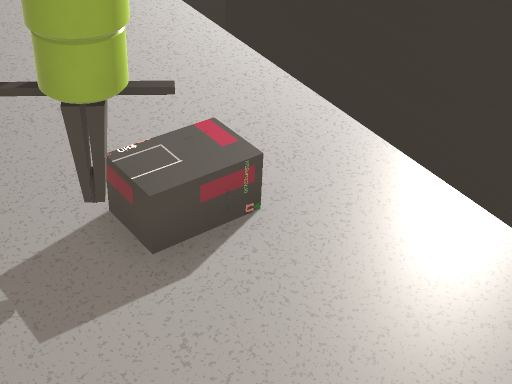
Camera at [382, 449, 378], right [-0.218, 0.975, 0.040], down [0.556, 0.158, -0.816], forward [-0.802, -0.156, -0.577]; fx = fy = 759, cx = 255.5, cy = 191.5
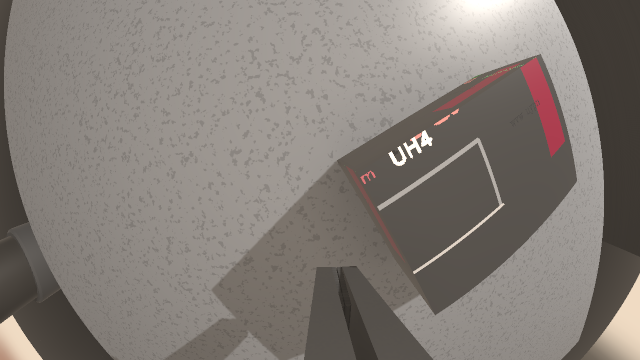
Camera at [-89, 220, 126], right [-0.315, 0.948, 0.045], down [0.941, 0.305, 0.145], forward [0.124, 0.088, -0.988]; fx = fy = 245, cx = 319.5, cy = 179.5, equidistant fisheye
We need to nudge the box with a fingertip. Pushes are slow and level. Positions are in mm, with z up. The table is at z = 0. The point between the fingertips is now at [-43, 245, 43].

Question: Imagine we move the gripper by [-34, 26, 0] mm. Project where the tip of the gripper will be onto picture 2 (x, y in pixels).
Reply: [427, 219]

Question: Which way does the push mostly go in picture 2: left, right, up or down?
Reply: right

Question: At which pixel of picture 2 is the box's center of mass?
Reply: [470, 170]

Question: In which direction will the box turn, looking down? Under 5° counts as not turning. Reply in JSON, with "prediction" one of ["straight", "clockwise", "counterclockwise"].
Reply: {"prediction": "straight"}
